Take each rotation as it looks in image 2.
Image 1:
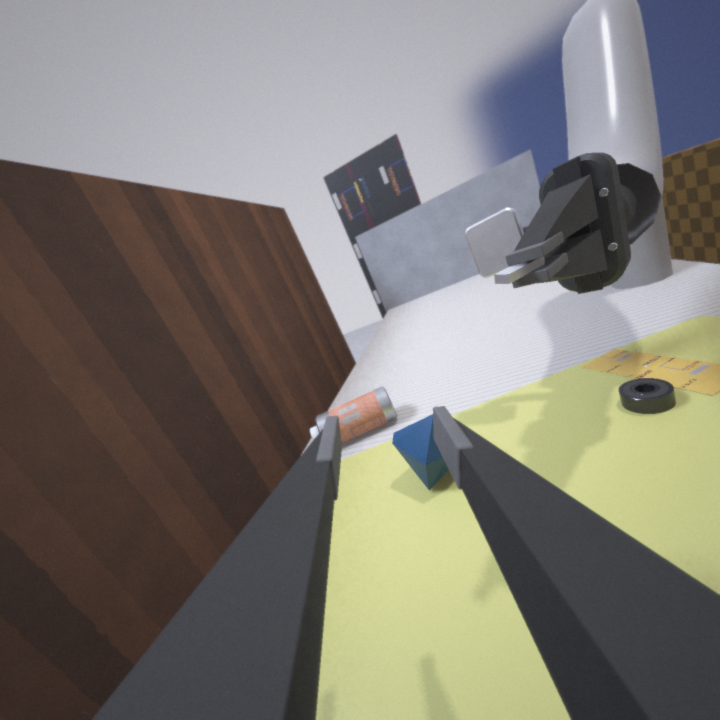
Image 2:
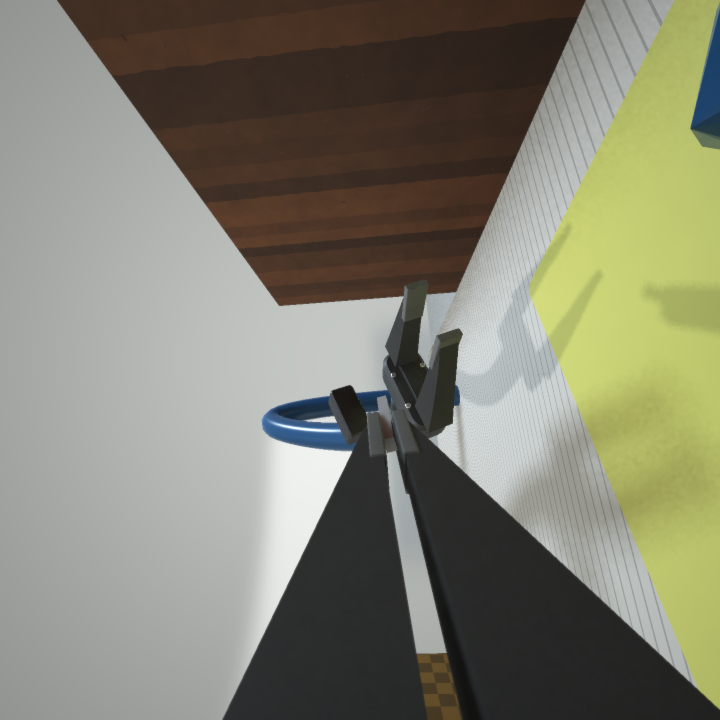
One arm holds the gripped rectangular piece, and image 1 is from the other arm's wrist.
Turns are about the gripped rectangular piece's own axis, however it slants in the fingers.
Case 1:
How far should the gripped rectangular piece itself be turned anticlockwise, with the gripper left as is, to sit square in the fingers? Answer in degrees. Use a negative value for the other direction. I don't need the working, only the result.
-11

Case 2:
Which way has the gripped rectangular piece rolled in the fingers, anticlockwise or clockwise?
anticlockwise

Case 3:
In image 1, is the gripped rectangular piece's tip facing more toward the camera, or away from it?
toward
